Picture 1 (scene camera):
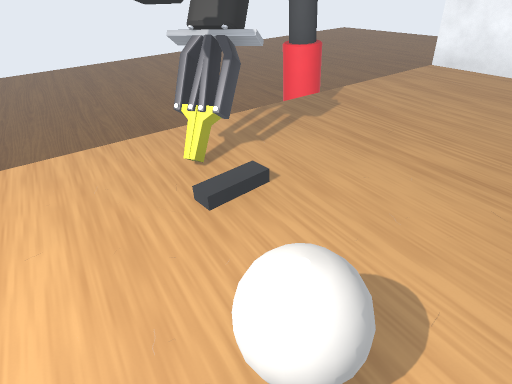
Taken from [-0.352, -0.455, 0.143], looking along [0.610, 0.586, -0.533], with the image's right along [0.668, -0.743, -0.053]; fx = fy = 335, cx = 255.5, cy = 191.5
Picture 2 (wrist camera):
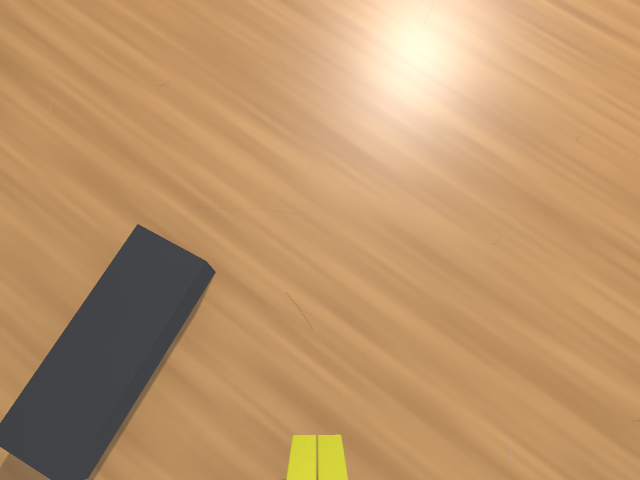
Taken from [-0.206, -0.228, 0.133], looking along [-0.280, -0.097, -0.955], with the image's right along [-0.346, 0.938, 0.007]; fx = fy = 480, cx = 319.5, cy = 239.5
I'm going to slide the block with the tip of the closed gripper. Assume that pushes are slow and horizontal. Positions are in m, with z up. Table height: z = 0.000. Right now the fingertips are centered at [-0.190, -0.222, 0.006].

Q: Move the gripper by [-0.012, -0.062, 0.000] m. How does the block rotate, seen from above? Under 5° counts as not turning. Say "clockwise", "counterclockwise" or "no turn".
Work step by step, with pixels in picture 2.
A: The push goes from [316, 464] to [112, 328].
In picture 2, it goes mostly left.
The center of mass is at [113, 347].
The push's line passes above the center of mass.
Pushing left, above the center of mass, turns it counterclockwise.
Answer: counterclockwise
